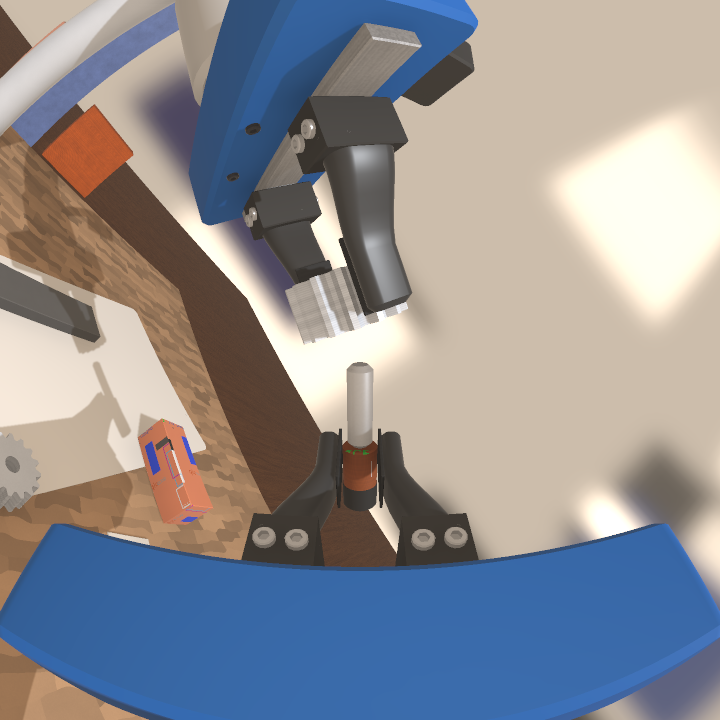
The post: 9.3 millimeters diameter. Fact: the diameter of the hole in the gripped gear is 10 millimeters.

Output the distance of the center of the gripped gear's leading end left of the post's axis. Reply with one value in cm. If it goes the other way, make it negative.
0.16
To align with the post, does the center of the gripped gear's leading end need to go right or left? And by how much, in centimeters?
Right, 0.16 cm
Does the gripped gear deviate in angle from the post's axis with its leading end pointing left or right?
Right
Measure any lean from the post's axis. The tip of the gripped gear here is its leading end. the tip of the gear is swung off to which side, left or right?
right
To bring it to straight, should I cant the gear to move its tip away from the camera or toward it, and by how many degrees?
Tip away from the camera, 6°
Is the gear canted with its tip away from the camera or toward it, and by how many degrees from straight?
Tip toward the camera, 6°
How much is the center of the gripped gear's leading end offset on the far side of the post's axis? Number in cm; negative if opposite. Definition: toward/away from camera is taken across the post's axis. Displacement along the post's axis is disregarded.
0.64
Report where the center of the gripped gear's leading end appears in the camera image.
(355, 325)
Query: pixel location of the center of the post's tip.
(359, 364)
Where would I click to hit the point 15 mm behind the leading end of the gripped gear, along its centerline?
(341, 285)
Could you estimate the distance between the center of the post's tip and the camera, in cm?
12.7 cm
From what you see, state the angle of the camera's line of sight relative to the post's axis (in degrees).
74 degrees
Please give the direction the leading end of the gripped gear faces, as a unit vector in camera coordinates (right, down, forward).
[0.32, 0.93, 0.16]
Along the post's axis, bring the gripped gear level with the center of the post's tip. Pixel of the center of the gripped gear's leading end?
(355, 359)
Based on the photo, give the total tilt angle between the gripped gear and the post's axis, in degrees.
20 degrees
